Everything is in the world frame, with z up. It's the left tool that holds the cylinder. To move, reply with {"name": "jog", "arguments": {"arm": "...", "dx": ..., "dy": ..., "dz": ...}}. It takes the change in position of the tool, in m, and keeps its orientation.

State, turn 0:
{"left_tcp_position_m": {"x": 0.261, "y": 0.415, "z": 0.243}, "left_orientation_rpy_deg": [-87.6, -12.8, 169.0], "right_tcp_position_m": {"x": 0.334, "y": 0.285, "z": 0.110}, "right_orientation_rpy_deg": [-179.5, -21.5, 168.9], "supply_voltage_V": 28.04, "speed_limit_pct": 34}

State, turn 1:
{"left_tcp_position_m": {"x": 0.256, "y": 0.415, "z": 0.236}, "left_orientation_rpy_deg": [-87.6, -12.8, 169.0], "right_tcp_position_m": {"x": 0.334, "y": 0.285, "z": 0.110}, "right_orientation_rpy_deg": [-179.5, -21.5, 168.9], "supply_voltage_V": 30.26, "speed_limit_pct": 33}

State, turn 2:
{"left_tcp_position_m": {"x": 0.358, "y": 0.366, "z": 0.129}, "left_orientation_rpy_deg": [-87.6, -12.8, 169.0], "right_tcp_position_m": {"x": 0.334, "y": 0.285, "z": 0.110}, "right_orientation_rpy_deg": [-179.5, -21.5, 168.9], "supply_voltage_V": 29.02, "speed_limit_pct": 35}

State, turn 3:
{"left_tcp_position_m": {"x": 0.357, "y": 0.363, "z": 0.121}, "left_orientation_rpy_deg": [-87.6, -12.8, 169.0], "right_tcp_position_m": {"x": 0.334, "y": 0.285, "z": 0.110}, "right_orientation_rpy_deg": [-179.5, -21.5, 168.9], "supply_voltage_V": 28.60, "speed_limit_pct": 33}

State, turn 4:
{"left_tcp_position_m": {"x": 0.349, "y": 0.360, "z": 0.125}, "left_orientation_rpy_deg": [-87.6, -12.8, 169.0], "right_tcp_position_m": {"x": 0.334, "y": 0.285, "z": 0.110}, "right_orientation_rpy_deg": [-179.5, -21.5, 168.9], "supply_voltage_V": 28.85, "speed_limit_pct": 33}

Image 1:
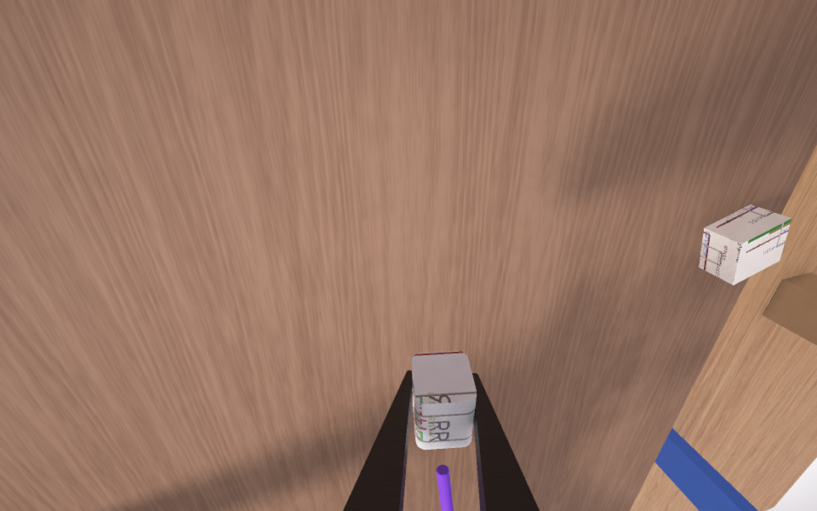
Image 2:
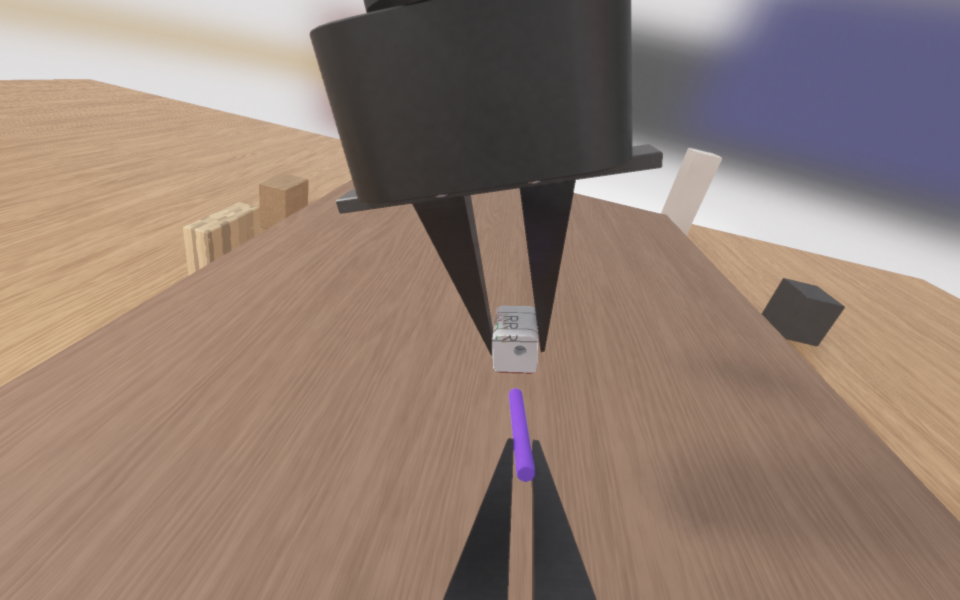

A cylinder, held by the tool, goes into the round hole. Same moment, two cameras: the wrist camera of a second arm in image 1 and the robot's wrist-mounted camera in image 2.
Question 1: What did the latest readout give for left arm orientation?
[-87.6, -12.8, 169.0]

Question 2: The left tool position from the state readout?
{"x": 0.349, "y": 0.360, "z": 0.125}

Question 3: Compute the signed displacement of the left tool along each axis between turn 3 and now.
{"x": -0.008, "y": -0.003, "z": 0.004}
